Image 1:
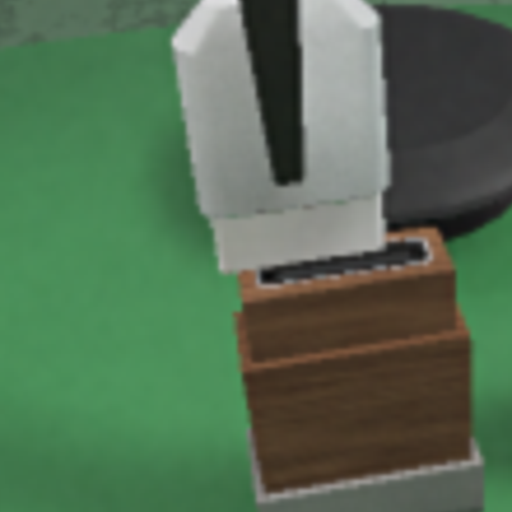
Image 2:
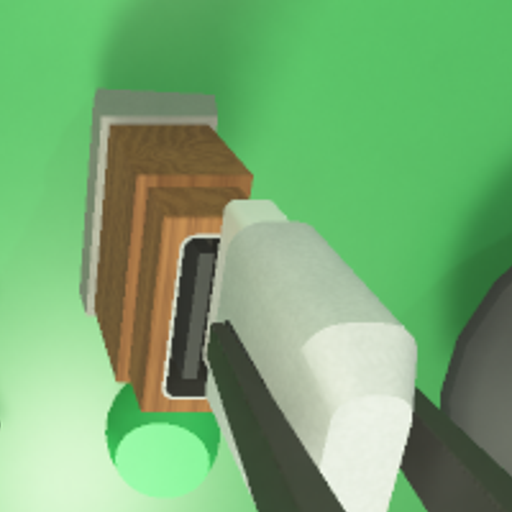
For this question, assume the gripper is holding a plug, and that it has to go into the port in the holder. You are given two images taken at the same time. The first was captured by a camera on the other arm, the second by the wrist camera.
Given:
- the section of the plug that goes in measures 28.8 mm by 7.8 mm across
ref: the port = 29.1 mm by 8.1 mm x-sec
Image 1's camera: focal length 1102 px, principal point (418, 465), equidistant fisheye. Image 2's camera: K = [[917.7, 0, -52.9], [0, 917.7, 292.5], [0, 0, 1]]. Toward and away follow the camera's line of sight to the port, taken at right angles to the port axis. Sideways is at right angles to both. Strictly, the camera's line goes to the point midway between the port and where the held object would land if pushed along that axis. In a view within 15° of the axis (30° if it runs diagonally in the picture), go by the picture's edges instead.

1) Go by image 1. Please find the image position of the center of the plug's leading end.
(301, 251)
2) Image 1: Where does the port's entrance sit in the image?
(342, 261)
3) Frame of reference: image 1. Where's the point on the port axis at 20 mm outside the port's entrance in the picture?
(332, 156)
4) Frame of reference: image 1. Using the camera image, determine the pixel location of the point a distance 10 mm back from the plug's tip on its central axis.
(295, 201)
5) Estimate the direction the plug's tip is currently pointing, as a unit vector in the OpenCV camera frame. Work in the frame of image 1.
[0.04, 0.74, 0.67]
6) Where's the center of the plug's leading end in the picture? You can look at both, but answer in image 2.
(237, 284)
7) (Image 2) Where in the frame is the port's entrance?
(199, 320)
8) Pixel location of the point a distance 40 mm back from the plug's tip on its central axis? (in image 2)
(332, 435)
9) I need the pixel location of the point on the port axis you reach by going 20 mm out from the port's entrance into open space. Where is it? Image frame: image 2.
(233, 388)
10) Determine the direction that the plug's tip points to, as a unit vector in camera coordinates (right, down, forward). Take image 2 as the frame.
[0.00, -0.45, 0.89]
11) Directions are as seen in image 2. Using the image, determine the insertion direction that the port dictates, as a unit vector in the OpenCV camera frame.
[0.00, -0.45, 0.89]
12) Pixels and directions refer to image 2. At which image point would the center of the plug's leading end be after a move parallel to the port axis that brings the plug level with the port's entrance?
(237, 284)
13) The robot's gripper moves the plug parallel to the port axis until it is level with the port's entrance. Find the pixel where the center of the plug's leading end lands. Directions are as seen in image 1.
(301, 252)
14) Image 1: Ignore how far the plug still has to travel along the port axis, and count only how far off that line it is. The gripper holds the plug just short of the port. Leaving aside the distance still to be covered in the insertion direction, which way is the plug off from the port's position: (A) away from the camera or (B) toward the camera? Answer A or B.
A
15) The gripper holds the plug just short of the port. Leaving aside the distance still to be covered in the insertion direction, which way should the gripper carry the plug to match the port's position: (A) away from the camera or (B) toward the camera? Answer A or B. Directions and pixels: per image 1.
B
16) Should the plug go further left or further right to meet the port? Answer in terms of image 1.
right
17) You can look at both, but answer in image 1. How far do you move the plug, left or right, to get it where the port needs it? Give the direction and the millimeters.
7 mm right
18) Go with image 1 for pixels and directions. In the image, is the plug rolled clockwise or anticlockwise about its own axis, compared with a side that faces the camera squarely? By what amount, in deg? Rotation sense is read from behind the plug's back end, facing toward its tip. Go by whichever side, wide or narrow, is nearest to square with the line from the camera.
Anticlockwise, 3°
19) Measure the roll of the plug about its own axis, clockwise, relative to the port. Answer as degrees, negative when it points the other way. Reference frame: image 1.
0
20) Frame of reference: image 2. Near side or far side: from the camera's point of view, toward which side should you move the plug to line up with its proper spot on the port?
Far side
